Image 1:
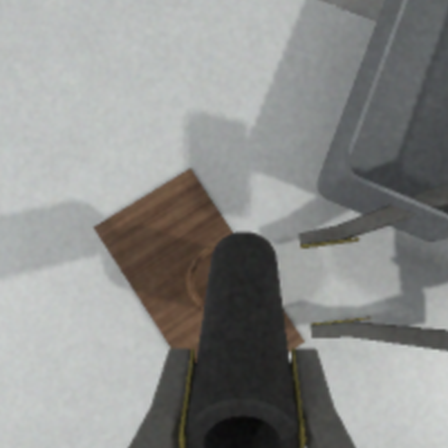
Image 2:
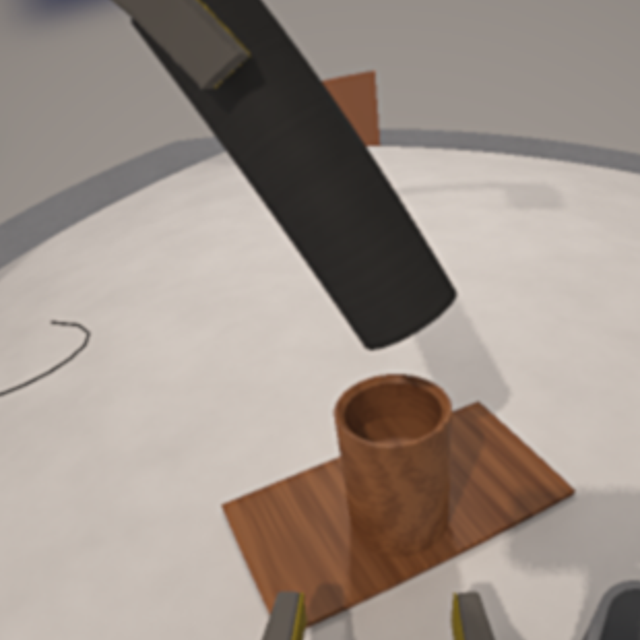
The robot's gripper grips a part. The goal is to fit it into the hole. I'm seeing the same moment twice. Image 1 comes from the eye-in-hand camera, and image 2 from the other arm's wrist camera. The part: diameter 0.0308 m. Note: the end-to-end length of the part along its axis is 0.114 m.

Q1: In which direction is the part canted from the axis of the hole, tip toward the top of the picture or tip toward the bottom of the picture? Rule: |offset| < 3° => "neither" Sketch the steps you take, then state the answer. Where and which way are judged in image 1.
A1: Tip at x=244, y=261
50 mm back along its center line: x=243, y=318
If it were straight, that would be at x=261, y=253
The difference has a component of 65.4 px toward the bottom of the picture
At about 2.68 px/mm, that's 65.4 / 2.68 = 24.4 mm
Its back end leans asin(24.4 / 50) = 29° that way, so its tip points toward the top of the picture
So: up
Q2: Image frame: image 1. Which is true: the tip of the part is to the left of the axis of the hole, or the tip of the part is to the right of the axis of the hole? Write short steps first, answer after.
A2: Tip at x=244, y=261, hole at x=225, y=279
Gap along the axis ≈ 36.4 mm
Pushed straight in, it lands at x=235, y=266
Its miss has a component of 9.9 px to the right
Scale that way ≈ 1.87 px/mm
Offset = 9.9 / 1.87 = 5.3 mm
So: right
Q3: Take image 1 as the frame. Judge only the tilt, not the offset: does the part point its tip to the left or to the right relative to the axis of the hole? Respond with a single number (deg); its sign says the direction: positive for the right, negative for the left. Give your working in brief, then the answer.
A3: Tip at x=244, y=261
50 mm back along its center line: x=243, y=318
If it were straight, that would be at x=261, y=253
The difference has a component of 15.3 px to the left
At about 2.63 px/mm, that's 15.3 / 2.63 = 5.8 mm
Its back end leans asin(5.8 / 50) = 7° that way, so its tip points to the right
So: +7
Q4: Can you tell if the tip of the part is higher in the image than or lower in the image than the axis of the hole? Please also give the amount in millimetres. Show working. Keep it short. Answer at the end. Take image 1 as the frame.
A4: Tip at x=244, y=261, hole at x=225, y=279
Gap along the axis ≈ 36.4 mm
Pushed straight in, it lands at x=235, y=266
Its miss has a component of 13.4 px toward the top of the picture
Scale that way ≈ 1.89 px/mm
Offset = 13.4 / 1.89 = 7.1 mm
So: higher, 7.1 mm
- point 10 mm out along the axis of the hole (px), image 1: x=227, y=279
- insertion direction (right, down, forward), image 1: [-0.13, 0.14, 0.98]
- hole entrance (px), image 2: x=392, y=406
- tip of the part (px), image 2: x=409, y=317
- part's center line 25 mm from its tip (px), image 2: x=362, y=244
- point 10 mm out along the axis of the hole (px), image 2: x=391, y=382
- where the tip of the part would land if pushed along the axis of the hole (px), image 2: x=413, y=417
